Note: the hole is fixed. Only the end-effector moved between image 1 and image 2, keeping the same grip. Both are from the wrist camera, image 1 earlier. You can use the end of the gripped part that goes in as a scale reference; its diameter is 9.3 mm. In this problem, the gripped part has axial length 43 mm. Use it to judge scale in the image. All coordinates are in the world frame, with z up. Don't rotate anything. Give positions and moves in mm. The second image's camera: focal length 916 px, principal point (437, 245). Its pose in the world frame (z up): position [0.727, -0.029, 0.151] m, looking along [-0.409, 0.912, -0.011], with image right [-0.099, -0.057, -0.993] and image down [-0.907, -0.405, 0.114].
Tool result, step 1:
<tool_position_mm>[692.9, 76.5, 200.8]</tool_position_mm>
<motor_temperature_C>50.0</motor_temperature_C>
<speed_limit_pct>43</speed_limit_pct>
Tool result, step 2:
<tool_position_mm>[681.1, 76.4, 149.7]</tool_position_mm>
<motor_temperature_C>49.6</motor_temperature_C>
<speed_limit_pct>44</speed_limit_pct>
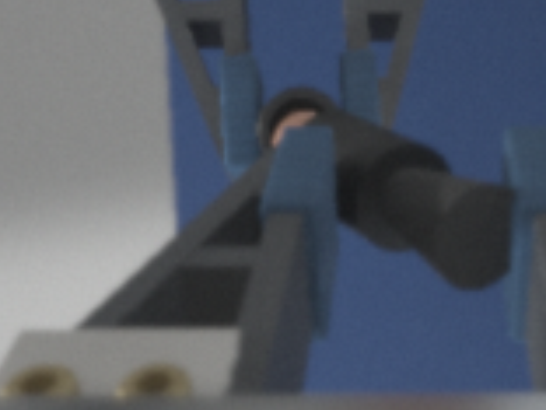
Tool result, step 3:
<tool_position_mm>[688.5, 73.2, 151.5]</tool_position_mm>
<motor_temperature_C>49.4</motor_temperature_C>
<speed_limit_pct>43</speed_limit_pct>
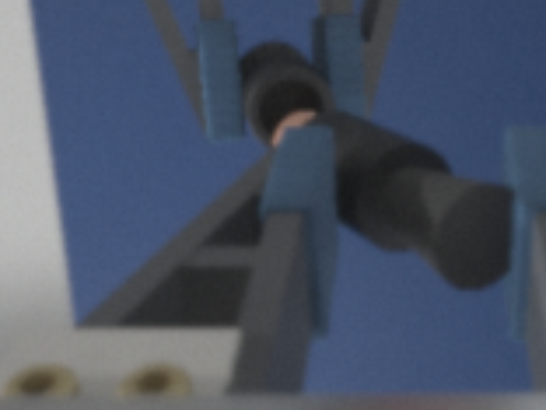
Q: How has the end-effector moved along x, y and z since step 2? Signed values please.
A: [7.4, -3.2, 1.8]
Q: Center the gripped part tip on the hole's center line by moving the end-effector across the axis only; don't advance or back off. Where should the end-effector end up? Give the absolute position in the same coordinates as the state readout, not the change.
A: [690.8, 73.2, 151.4]
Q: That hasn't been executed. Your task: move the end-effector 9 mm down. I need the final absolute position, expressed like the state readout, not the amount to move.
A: [688.5, 73.2, 142.5]
